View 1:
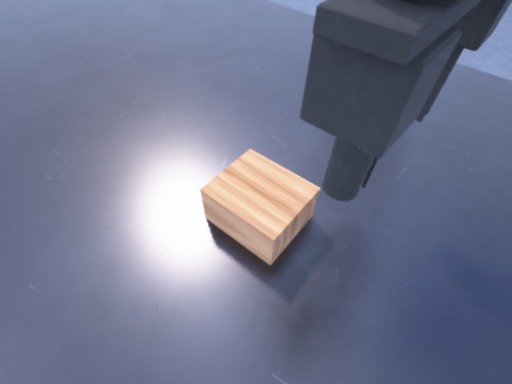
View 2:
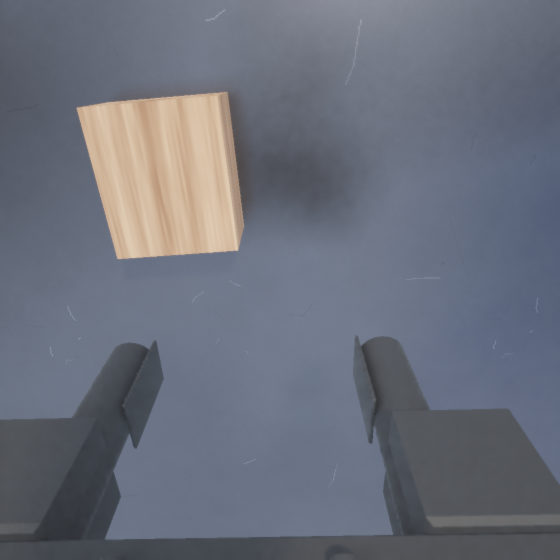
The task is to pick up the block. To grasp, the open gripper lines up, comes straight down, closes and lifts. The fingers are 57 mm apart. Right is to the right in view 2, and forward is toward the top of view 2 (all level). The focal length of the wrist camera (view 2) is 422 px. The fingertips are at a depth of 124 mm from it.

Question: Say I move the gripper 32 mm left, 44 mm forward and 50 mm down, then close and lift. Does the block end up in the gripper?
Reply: Yes

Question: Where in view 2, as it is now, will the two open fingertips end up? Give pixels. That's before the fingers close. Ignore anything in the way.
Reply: (92, 173) and (252, 168)

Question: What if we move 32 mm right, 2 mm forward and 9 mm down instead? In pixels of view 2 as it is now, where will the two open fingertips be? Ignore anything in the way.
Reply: (270, 337) and (454, 332)
